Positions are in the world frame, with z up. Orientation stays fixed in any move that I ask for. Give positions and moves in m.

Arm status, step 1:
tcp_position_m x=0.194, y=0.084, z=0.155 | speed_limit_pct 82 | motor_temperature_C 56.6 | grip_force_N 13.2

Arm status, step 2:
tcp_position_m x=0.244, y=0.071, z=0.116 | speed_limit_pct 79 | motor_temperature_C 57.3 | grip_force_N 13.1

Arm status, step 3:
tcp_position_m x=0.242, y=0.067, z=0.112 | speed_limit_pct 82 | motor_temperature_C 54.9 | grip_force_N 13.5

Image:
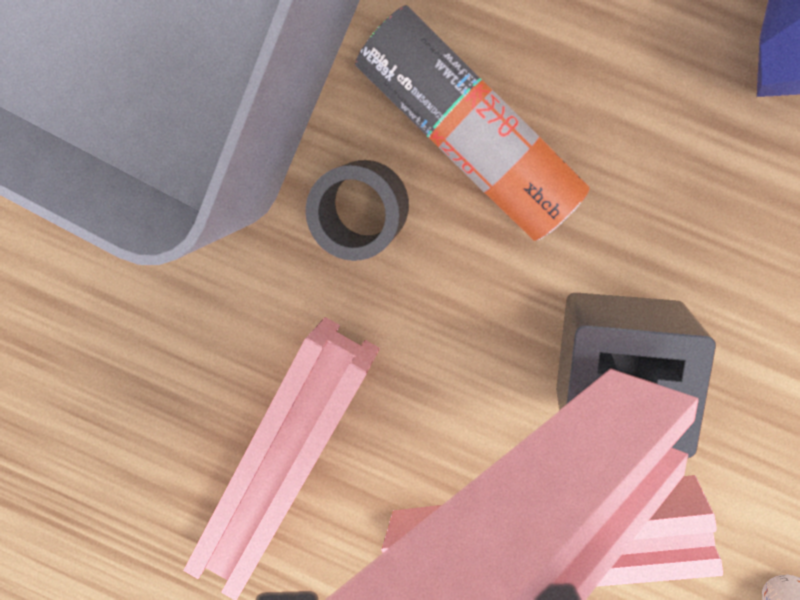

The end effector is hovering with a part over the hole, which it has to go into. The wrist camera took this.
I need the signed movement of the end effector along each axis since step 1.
x=0.048, y=-0.017, z=-0.043
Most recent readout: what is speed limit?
82%
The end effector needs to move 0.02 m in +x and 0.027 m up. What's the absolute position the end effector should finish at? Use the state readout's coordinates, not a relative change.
x=0.262, y=0.067, z=0.139
